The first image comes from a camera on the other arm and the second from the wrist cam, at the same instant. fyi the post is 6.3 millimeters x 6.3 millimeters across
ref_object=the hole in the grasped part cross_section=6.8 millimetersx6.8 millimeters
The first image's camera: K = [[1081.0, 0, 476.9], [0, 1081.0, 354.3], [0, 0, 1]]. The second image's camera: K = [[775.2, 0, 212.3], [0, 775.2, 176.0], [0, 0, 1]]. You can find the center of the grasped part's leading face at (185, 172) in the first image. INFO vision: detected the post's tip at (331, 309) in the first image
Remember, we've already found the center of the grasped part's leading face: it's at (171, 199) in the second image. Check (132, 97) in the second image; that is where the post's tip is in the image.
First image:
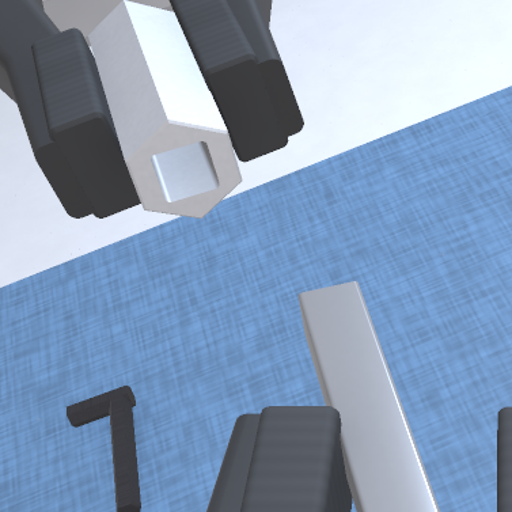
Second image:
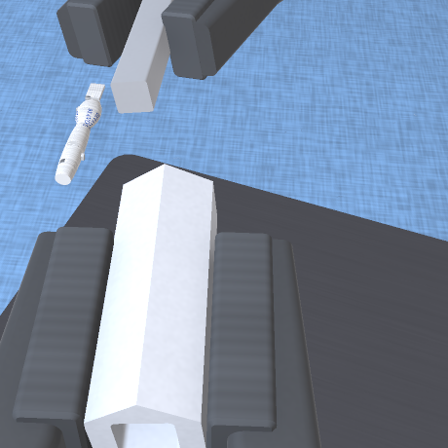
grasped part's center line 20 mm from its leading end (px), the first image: (158, 96)
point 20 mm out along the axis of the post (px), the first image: (295, 199)
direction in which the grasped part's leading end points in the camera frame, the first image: [0.37, 0.62, -0.69]
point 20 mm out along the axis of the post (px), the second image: (105, 175)
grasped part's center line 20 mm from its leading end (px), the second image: (159, 318)
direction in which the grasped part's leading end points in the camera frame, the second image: [0.04, -0.69, 0.72]
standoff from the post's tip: 27.6 mm
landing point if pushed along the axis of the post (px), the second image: (197, 86)
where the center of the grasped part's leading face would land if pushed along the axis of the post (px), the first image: (217, 323)
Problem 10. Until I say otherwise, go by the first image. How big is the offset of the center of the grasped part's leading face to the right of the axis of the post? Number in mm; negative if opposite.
-11.6
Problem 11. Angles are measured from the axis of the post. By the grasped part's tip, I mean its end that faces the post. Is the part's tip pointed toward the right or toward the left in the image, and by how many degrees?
Toward the right, 4.5°
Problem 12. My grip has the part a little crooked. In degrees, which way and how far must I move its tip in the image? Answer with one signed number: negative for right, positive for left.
4.5°
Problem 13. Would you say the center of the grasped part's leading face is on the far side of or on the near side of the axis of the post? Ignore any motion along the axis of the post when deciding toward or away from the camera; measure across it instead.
near side
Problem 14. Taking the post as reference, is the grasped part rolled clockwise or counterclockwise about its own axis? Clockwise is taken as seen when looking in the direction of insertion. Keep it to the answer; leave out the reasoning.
clockwise
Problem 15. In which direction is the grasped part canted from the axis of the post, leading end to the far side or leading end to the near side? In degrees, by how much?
2.8° to the near side
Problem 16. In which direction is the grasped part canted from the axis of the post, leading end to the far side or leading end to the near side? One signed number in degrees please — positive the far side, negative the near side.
-2.8
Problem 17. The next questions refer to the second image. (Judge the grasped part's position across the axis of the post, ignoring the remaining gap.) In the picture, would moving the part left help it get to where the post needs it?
Yes
